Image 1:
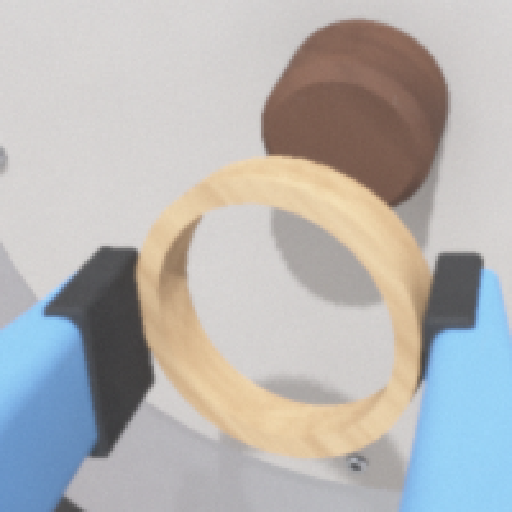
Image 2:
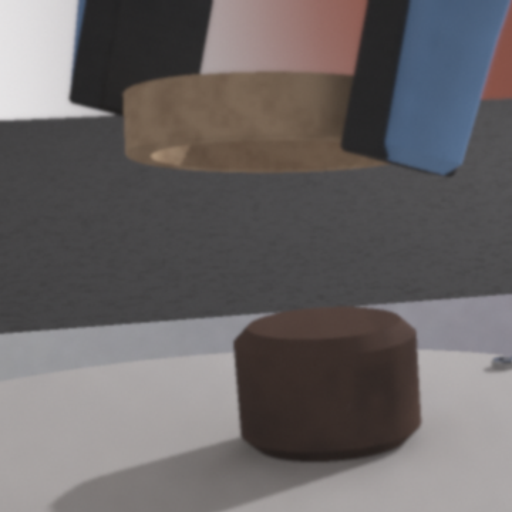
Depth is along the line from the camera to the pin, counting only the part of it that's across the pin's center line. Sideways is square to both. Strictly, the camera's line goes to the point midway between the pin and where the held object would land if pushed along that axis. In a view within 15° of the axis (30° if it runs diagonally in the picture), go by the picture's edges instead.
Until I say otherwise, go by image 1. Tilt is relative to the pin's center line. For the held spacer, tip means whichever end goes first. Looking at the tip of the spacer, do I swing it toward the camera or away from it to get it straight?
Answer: Toward
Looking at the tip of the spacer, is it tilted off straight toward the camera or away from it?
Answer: Away
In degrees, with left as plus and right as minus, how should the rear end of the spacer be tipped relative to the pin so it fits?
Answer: -11°
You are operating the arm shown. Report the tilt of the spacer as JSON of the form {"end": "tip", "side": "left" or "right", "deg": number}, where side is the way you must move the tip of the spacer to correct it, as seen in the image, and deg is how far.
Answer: {"end": "tip", "side": "left", "deg": 11}
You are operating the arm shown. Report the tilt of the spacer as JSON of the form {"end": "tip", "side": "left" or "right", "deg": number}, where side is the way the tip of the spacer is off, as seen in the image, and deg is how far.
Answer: {"end": "tip", "side": "right", "deg": 11}
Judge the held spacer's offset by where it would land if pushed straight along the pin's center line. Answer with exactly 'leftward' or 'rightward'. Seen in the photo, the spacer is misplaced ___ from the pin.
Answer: rightward
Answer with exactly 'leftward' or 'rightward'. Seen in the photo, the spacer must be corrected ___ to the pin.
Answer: leftward
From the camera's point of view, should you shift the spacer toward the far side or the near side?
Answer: The near side
